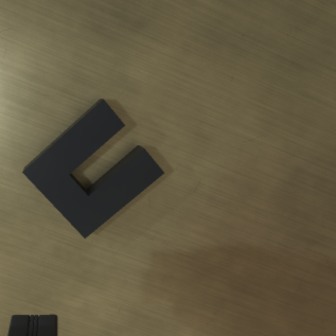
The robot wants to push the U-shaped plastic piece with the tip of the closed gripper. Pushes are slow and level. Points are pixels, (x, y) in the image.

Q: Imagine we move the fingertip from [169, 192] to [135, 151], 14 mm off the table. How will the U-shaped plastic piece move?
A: It slides, and turns counterclockwise by about 30° (seen from above).
